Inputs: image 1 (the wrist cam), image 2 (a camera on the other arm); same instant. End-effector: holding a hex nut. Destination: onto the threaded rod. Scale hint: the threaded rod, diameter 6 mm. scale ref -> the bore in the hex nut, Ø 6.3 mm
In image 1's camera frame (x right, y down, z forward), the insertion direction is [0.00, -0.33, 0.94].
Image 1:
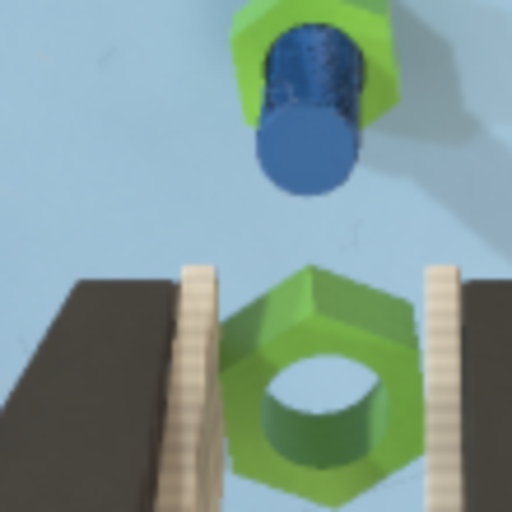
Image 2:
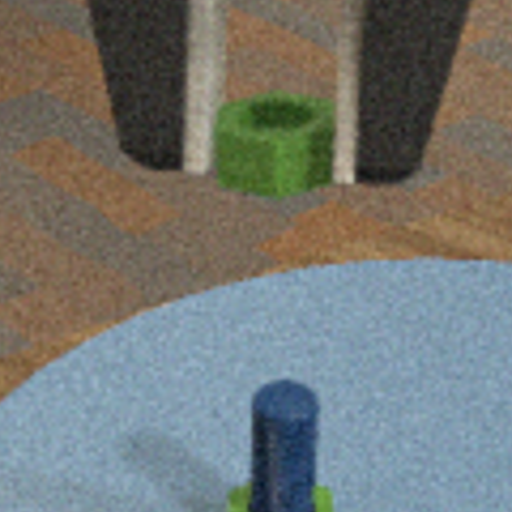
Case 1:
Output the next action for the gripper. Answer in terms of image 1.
Tilt the hex nut's rear end 5° left and 3° closer to the camera, pivoting on its leading end. Move the hex nut 1.6 mm left and 2.3 mm closer to the camera. Then slide it straight on.
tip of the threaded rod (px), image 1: (306, 151)
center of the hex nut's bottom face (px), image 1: (320, 358)
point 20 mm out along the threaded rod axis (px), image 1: (291, 305)
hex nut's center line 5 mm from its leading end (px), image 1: (325, 412)
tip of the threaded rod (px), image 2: (285, 398)
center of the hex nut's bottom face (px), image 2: (278, 173)
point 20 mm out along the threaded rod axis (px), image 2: (292, 198)
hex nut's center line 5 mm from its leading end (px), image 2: (275, 116)
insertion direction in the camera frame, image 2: [0.01, 0.80, 0.60]
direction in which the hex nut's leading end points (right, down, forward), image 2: [0.08, 0.84, 0.54]
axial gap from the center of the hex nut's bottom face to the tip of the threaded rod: 20.9 mm
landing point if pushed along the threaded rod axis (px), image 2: (272, 380)
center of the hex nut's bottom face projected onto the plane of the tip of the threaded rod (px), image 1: (332, 191)
